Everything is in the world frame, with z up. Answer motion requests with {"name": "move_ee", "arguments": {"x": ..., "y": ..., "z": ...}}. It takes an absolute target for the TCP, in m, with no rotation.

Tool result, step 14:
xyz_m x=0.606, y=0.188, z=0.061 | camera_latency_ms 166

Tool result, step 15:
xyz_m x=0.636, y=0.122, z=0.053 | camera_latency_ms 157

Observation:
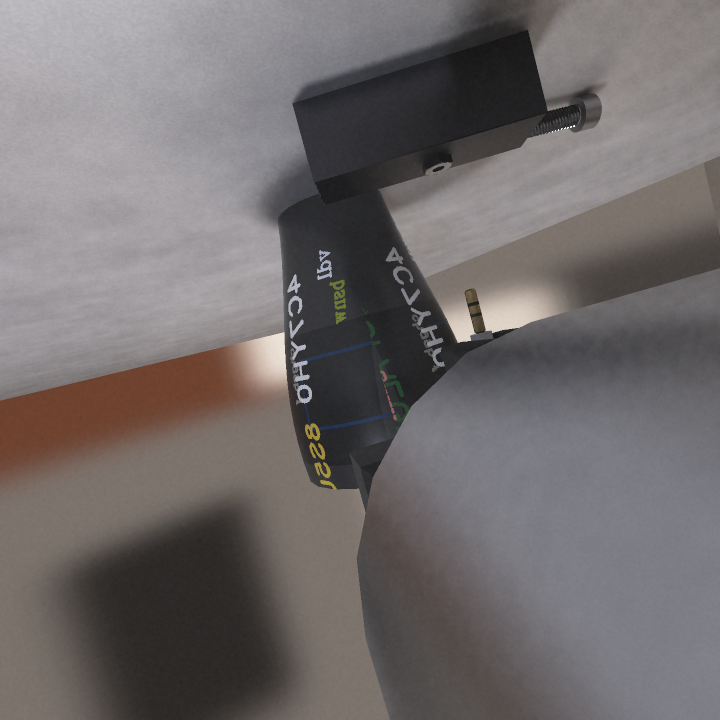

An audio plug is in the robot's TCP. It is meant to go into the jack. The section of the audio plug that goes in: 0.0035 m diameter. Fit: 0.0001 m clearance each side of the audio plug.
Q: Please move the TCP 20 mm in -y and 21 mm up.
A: {"name": "move_ee", "arguments": {"x": 0.636, "y": 0.102, "z": 0.074}}
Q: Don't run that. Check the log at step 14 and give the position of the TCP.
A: x=0.606, y=0.188, z=0.061
